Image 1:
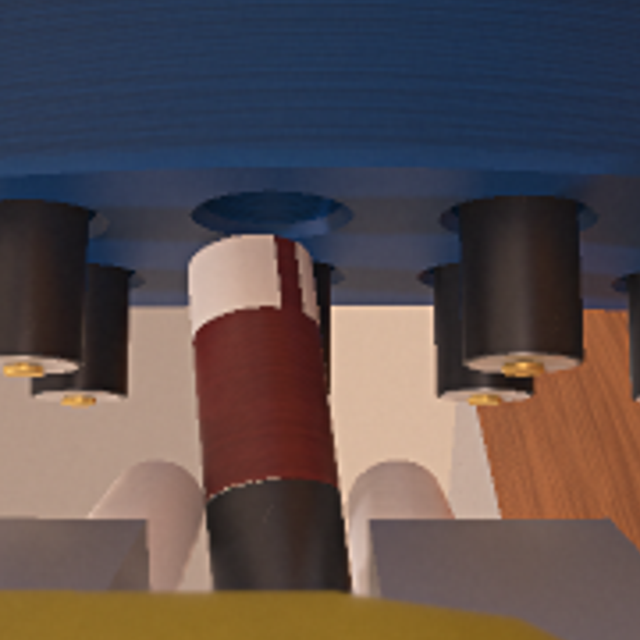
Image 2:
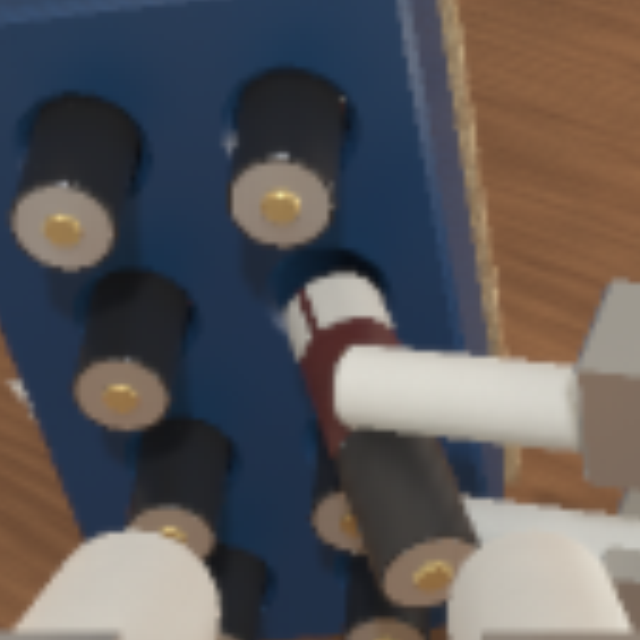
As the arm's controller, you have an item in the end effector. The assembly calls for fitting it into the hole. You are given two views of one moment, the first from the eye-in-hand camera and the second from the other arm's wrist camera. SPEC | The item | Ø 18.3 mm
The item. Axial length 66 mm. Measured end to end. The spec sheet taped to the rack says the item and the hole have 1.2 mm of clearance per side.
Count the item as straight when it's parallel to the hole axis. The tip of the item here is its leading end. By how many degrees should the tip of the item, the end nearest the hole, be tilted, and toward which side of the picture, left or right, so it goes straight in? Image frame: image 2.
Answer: 17.7° to the right
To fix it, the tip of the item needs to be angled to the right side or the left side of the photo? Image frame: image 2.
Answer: It needs to be angled to the right side.
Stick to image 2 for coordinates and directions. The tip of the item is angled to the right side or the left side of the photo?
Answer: It is angled to the left side.
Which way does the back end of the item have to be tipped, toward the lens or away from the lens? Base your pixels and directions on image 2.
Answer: Toward the lens
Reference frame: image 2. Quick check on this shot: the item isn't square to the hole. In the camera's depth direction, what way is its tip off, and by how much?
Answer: Toward the camera, 2.2°
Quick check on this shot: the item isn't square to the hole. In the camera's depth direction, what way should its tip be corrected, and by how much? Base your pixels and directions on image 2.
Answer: Away from the camera, 2.2°
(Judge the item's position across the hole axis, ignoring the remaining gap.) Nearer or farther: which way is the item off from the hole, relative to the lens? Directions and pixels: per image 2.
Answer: Nearer
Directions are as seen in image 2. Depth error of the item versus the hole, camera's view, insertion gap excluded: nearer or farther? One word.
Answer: nearer
